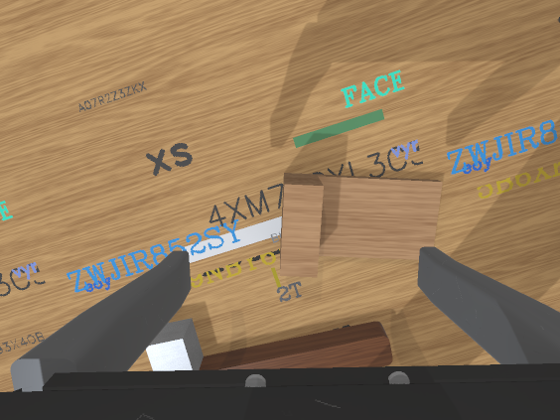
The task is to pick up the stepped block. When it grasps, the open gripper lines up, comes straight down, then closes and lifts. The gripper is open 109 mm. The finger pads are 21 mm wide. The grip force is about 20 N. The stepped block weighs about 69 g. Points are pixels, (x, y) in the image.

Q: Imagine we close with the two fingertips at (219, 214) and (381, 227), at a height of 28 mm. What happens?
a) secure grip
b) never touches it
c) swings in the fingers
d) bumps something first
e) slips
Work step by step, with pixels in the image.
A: Way in: clear.
The fingers overlap it by 19 mm from their tips.
Width at the pads: 23 mm
Once gripped, the pads press on it head-on.
Weight: about 69 g
Center of mass: (332, 219), 24 mm horizontally from the middle of where it's gripped
The pads can hold that.
Answer: a
